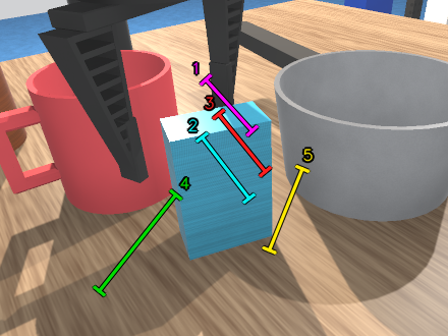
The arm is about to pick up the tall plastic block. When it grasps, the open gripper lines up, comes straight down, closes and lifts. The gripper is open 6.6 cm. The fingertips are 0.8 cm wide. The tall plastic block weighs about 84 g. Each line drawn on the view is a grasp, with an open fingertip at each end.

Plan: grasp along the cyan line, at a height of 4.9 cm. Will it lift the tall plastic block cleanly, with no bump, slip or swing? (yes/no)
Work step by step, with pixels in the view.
Open fingertips: (202, 137) and (249, 198)
Way in: clear.
The fingers overlap it by 2.6 cm from their tips.
Width at the pads: 2.5 cm
Once gripped, the pads press on it head-on.
Weight: about 84 g
Center of mass: (220, 182), 0.2 cm horizontally from the middle of where it's gripped
The pads can hold that.
Answer: yes
